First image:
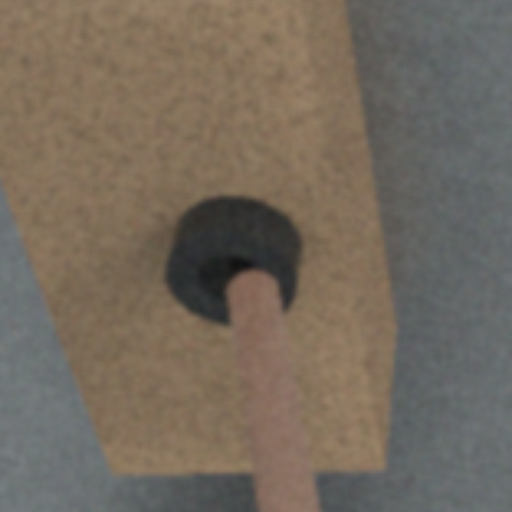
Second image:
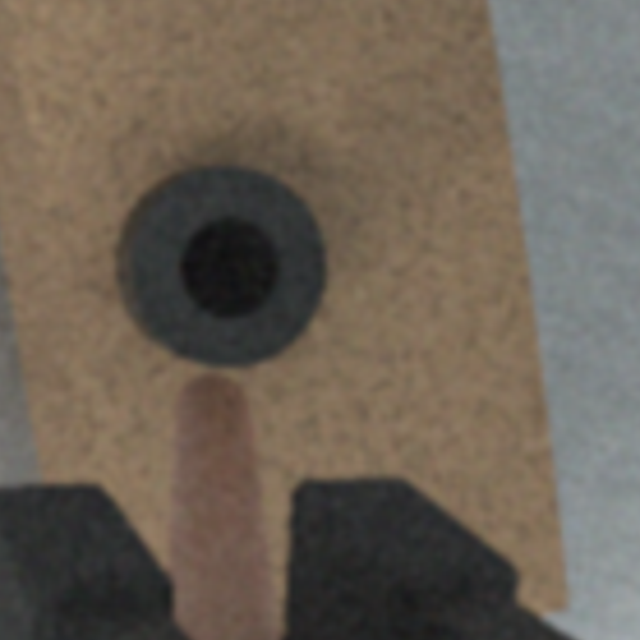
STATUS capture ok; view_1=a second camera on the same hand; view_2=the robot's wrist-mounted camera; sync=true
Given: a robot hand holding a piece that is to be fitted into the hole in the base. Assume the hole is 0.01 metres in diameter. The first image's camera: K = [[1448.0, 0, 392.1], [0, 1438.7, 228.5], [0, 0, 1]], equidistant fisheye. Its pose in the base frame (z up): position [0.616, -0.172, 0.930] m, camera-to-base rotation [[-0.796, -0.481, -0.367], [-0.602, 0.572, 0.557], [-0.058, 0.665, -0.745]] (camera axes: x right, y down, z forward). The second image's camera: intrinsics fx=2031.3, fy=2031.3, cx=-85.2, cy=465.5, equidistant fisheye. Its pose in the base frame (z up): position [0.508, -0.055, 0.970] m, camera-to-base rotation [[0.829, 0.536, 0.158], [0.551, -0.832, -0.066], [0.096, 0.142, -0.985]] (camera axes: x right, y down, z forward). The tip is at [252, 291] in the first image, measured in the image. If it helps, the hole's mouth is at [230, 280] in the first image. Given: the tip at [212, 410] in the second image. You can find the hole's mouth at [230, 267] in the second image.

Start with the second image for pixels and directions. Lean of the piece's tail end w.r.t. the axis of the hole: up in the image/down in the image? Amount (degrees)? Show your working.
Tip at [212, 410]
50 mm back along its center line: [218, 562]
If it were straight, that would be at [390, 497]
The difference has a component of 65.1 px down in the image
At about 14.9 px/mm, that's 65.1 / 14.9 = 4.4 mm
Its tail end leans asin(4.4 / 50) = 5° that way, so its tip points up in the image
=> down, 5°

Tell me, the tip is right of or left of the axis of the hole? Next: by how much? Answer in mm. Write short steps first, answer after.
Tip at [212, 410], hole at [230, 267]
Gap along the axis ≈ 14.2 mm
Pushed straight in, it lands at [177, 393]
Its miss has a component of 51.0 px left
Scale that way ≈ 10.02 px/mm
Offset = 51.0 / 10.02 = 5.1 mm
=> left, 5.1 mm

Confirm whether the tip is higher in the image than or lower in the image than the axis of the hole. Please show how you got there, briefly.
Tip at [212, 410], hole at [230, 267]
Gap along the axis ≈ 14.2 mm
Pushed straight in, it lands at [177, 393]
Its miss has a component of 125.8 px down in the image
Scale that way ≈ 10.31 px/mm
Offset = 125.8 / 10.31 = 12.2 mm
=> lower

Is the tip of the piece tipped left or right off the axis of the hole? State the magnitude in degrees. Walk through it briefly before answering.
Tip at [212, 410]
50 mm back along its center line: [218, 562]
If it were straight, that would be at [390, 497]
The difference has a component of 163.7 px left
At about 14.41 px/mm, that's 163.7 / 14.41 = 11.4 mm
Its tail end leans asin(11.4 / 50) = 13° that way, so its tip points right
=> right, 13°
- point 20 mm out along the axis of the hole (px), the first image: [211, 380]
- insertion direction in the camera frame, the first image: [0.06, -0.66, 0.74]
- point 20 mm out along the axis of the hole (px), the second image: [286, 278]
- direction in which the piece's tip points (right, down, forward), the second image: [0.13, -0.23, 0.96]
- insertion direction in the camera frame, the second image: [-0.10, -0.14, 0.99]
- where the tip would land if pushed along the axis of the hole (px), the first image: [265, 221]
